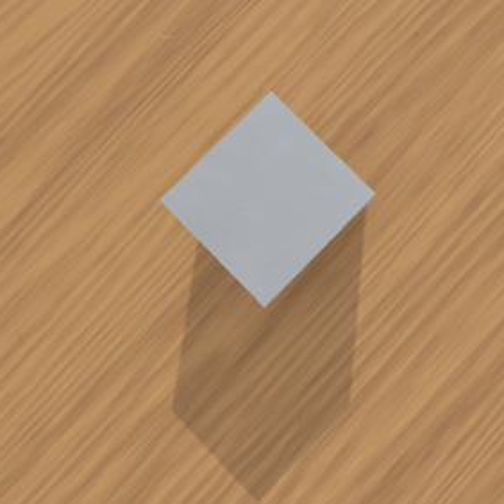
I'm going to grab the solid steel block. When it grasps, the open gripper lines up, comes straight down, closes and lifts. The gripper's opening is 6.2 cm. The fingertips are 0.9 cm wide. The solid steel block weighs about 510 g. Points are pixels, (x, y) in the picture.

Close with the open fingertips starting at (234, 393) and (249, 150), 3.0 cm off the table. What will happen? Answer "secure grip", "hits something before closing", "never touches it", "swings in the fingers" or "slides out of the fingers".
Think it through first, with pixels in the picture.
Way in: a finger hits the solid steel block at (224, 137).
Answer: hits something before closing
